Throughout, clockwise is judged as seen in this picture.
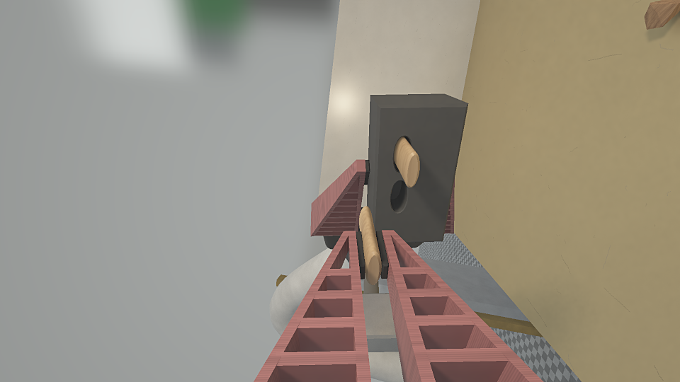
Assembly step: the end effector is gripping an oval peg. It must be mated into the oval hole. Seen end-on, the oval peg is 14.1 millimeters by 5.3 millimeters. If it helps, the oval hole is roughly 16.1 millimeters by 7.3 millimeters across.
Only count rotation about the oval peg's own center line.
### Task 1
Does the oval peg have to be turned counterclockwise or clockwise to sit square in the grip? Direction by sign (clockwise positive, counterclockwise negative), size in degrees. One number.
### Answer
0
